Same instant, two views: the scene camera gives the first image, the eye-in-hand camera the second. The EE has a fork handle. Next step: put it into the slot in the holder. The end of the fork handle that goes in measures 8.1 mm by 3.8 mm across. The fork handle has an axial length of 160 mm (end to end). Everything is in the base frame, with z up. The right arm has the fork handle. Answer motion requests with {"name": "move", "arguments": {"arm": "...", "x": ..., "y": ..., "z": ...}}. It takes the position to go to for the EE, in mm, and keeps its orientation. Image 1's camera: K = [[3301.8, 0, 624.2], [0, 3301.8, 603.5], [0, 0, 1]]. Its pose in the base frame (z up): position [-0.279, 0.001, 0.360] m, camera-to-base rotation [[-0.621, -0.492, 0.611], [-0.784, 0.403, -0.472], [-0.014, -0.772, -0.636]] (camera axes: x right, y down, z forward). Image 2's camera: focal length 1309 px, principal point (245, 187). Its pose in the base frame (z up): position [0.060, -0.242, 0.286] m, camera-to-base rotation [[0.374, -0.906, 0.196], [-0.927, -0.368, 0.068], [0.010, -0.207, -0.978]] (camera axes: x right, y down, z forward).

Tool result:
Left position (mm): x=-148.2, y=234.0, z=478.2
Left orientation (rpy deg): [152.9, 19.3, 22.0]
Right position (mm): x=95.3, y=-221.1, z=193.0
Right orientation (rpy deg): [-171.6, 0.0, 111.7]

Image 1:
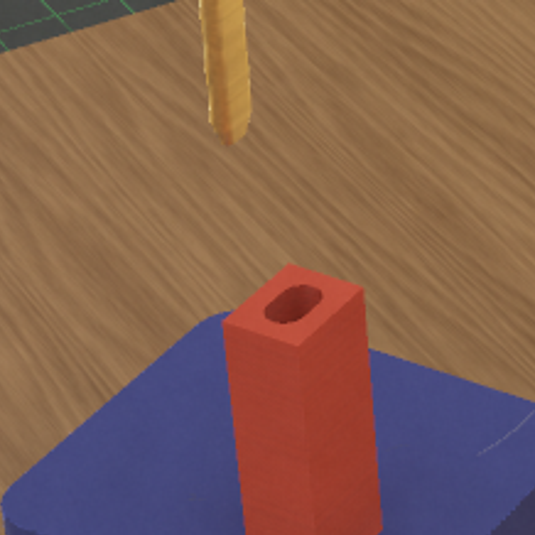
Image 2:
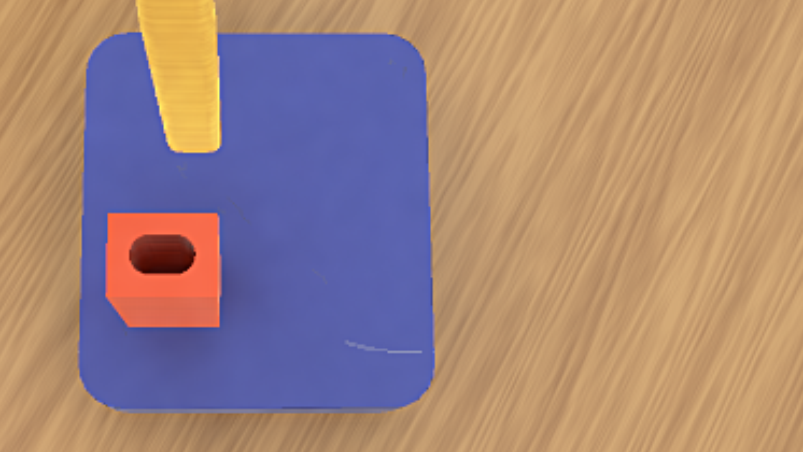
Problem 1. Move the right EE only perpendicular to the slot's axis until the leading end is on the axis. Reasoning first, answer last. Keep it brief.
Now at x=95.3, y=-221.1, z=193.0
Move by x=-14.2, y=0.7, z=0.0
x: 95.3 - 14.2 = 81.1
y: -221.1 + 0.7 = -220.4
z: 193.0 + 0.0 = 193.0
Answer: {"name": "move", "arguments": {"arm": "right", "x": 81.1, "y": -220.4, "z": 193.0}}
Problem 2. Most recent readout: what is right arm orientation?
[-171.6, 0.0, 111.7]
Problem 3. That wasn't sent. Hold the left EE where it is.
{"name": "move", "arguments": {"arm": "left", "x": -148.2, "y": 234.0, "z": 478.2}}
